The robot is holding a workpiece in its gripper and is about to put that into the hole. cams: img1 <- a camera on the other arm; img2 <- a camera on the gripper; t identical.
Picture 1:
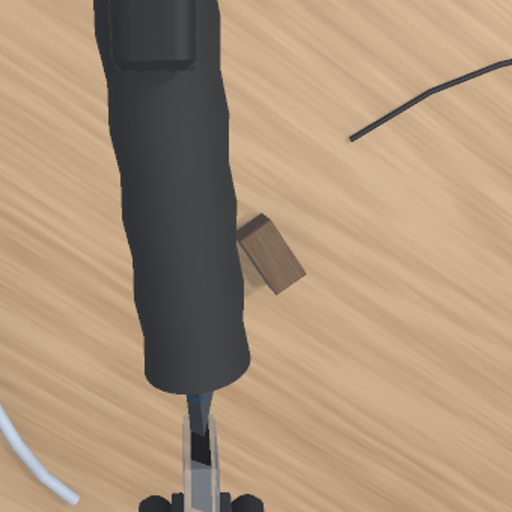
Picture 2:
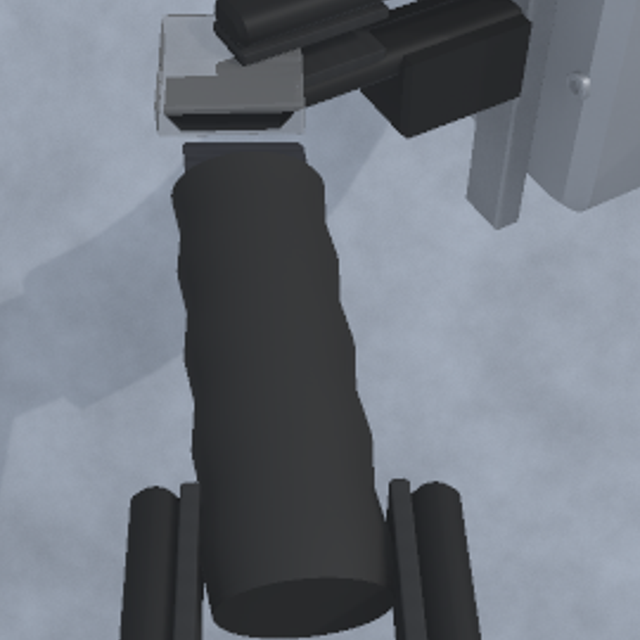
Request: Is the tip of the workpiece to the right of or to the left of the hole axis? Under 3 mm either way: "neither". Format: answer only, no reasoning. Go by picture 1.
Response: neither
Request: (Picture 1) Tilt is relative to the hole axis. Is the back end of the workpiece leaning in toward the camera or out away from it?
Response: toward
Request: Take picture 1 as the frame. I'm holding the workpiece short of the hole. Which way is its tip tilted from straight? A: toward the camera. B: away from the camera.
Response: B
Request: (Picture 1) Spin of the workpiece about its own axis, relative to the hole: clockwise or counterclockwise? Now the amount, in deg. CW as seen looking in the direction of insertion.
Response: clockwise, 8 degrees
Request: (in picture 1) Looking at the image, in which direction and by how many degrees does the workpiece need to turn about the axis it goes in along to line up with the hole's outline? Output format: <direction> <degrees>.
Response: counterclockwise 8
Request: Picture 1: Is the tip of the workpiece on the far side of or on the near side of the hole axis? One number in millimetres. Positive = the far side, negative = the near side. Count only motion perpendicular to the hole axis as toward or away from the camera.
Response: -1.8
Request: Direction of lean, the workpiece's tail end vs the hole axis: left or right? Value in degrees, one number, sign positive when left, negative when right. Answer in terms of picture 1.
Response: 5
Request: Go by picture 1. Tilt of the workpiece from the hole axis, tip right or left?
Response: right
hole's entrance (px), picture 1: (200, 439)
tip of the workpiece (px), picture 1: (203, 409)
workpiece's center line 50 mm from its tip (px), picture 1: (166, 97)
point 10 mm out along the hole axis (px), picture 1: (199, 384)
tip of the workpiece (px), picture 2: (242, 147)
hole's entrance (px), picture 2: (229, 121)
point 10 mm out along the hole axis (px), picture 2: (229, 169)
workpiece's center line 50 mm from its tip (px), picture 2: (285, 472)
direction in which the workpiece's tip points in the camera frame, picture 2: [-0.10, -0.75, 0.65]
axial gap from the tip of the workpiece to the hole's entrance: 6.3 mm
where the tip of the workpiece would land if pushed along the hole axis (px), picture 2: (242, 118)
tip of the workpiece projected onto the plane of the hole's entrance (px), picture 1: (203, 444)
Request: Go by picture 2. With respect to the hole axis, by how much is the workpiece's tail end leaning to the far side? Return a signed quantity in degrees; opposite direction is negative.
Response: 5
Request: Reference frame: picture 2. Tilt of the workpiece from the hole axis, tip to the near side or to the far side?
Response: near side
